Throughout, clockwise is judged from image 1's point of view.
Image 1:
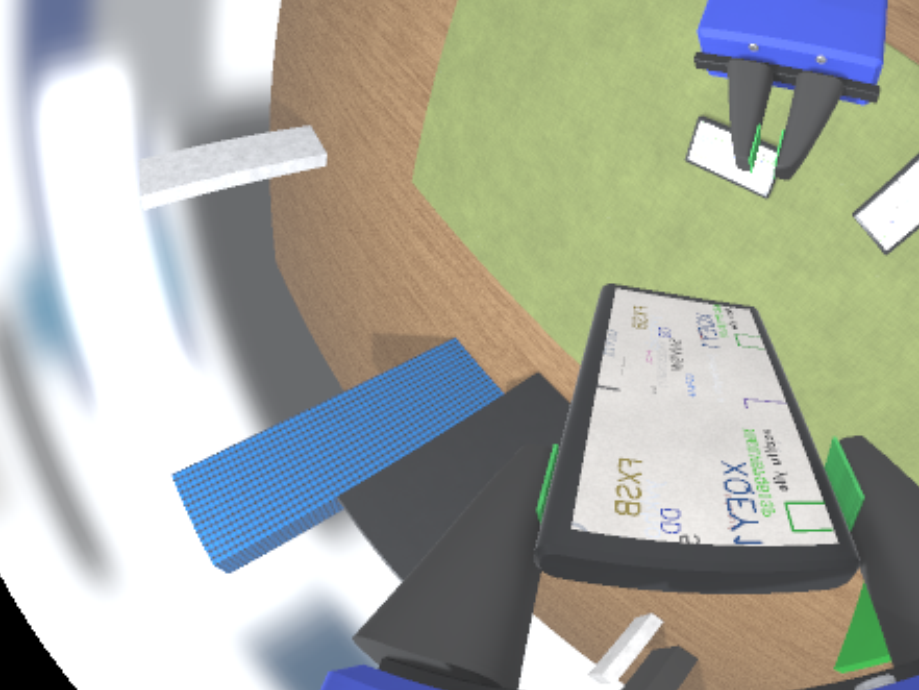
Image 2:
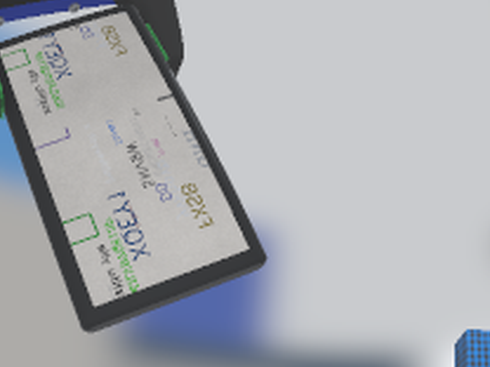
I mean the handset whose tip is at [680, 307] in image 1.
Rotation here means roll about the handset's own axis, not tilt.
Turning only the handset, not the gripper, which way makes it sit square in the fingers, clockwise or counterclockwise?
counterclockwise
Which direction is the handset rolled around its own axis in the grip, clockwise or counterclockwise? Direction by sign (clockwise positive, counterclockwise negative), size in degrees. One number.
10.6
